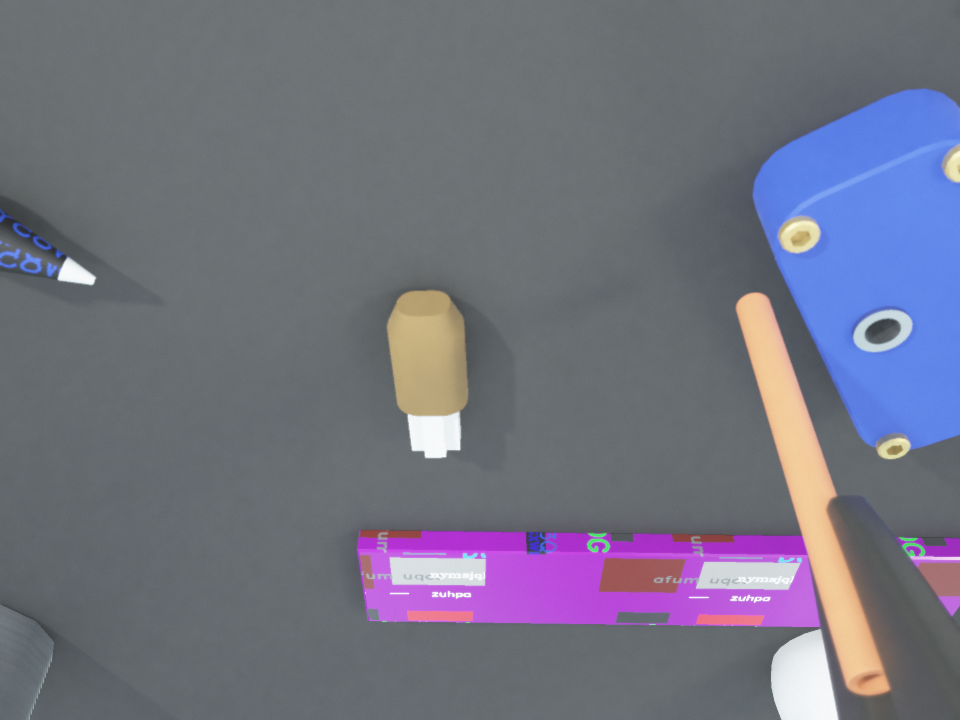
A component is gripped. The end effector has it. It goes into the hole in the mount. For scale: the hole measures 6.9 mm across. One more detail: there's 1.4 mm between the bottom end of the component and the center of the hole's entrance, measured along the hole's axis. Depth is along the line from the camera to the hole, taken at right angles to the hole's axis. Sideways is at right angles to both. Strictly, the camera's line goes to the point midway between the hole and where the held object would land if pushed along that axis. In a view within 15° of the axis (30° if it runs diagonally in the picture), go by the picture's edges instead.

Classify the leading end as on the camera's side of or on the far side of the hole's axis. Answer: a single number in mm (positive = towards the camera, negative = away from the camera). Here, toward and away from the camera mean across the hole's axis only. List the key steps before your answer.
Leading end at (753, 306), hole at (882, 331)
Gap along the axis ≈ 1.4 mm
Pushed straight in, it lands at (751, 301)
Its miss has a component of 74.3 px towards the camera
Scale that way ≈ 3.69 px/mm
Offset = 74.3 / 3.69 = 20.1 mm
Answer: +20.1
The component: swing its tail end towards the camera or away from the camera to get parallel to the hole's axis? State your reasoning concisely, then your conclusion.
If it were straight, the component would be seen about 43° from end-on
It's seen about 39° from end-on
Its tail end leans 43 - 39 = 4° towards the camera, so its leading end points away from the camera
Answer: Away
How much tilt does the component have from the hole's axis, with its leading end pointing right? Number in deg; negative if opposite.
0
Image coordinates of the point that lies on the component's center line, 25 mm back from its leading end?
(781, 395)
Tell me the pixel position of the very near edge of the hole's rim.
(878, 319)
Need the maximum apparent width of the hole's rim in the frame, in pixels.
38
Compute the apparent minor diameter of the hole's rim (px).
24
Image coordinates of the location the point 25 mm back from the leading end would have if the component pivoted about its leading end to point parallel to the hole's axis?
(785, 401)
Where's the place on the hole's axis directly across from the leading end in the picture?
(885, 336)
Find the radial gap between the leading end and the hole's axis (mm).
28.3
